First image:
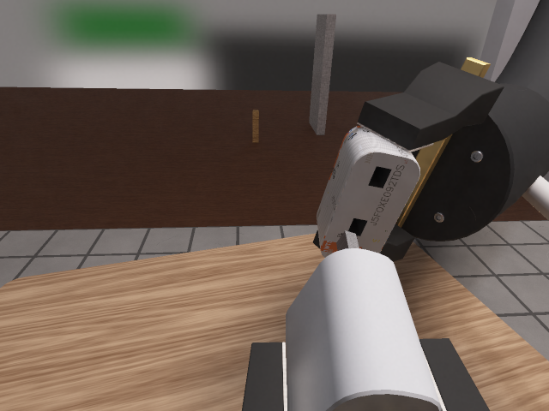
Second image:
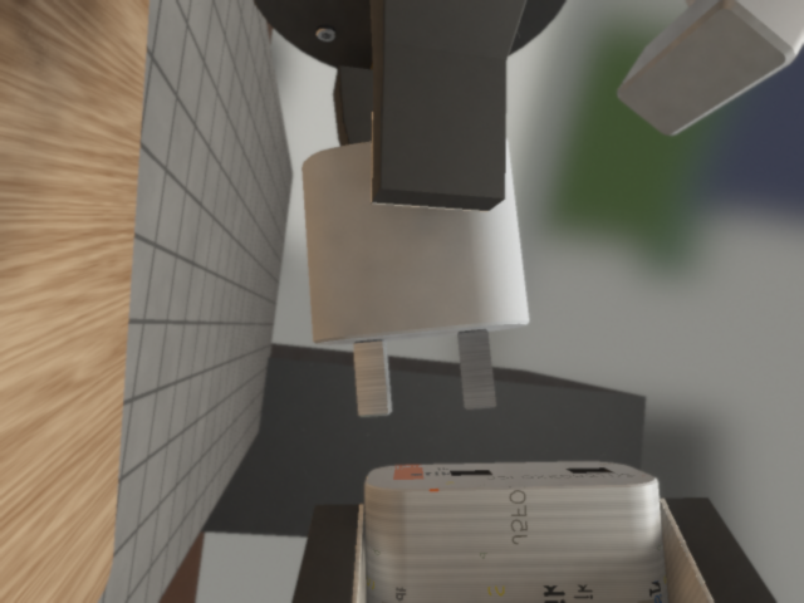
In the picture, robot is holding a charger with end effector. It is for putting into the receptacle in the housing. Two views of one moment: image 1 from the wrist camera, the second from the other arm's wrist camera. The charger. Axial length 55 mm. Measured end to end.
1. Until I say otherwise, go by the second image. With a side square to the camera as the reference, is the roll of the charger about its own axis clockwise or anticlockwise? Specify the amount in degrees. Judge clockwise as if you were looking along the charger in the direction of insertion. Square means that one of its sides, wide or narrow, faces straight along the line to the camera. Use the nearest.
clockwise, 7°
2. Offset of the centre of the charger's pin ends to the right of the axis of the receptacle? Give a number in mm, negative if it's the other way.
-19.5
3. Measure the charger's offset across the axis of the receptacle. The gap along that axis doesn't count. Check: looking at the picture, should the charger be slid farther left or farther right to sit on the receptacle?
Farther right
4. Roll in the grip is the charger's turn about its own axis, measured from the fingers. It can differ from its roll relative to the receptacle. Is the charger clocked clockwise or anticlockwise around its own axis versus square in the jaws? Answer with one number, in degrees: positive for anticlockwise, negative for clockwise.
-22
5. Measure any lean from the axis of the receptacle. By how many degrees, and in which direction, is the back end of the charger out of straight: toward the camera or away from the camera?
2°, toward the camera
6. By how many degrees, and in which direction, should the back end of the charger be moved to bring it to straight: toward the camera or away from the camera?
2°, away from the camera
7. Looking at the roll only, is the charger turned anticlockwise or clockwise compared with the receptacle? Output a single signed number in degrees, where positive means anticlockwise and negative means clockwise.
-9
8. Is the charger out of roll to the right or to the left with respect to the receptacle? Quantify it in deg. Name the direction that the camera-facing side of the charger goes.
left, 9°
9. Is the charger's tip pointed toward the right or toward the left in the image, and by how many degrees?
Toward the right, 3°
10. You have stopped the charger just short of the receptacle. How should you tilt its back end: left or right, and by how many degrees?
Right, 3°
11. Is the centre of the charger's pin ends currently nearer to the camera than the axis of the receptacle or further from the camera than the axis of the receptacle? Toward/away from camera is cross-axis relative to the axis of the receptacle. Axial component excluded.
further
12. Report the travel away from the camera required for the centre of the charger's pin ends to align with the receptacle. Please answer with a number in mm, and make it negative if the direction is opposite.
-6.6
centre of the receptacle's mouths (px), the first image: [367, 203]
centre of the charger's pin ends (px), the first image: [331, 258]
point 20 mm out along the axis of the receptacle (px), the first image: [380, 241]
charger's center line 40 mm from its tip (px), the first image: [347, 370]
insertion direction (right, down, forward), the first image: [0.03, -0.58, 0.81]
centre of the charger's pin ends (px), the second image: [427, 411]
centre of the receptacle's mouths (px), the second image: [529, 471]
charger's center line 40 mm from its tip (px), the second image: [410, 224]
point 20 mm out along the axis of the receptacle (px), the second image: [523, 363]
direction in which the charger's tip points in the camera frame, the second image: [0.09, 0.99, -0.12]
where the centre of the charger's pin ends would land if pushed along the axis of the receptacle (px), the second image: [428, 465]
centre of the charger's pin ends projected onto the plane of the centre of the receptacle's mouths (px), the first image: [328, 238]
